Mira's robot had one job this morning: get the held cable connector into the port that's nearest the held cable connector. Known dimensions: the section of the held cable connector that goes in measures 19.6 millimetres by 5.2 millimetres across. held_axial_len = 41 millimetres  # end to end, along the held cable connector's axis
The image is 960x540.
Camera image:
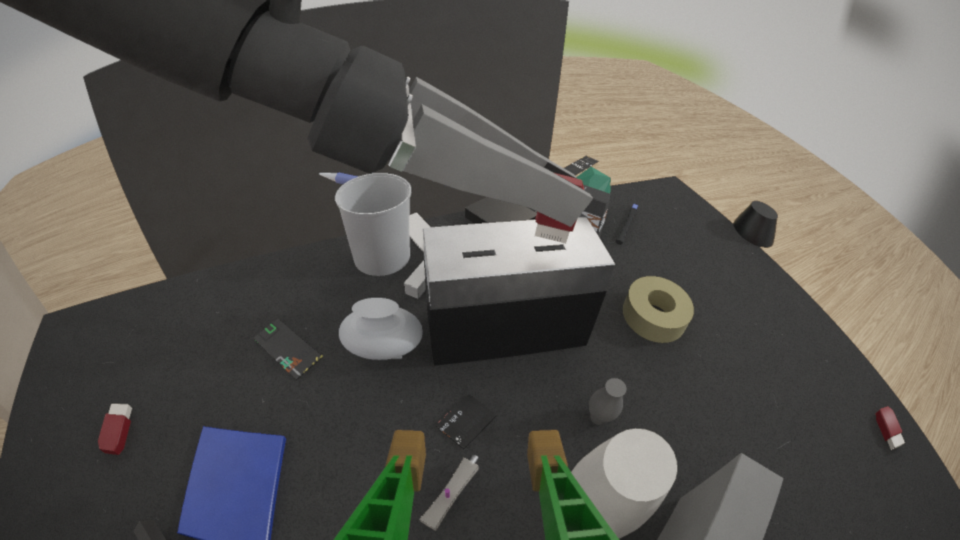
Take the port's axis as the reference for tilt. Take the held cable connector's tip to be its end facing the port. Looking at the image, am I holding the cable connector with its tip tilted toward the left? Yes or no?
Yes
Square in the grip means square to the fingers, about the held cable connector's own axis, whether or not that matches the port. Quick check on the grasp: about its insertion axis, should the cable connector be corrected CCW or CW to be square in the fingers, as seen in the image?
CCW
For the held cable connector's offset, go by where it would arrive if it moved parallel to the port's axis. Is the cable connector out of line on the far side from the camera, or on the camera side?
On the camera side, 2.7 mm.
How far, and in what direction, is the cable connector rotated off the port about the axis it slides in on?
22 degrees clockwise
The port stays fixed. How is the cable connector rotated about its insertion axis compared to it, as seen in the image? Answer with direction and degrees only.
clockwise 22 degrees
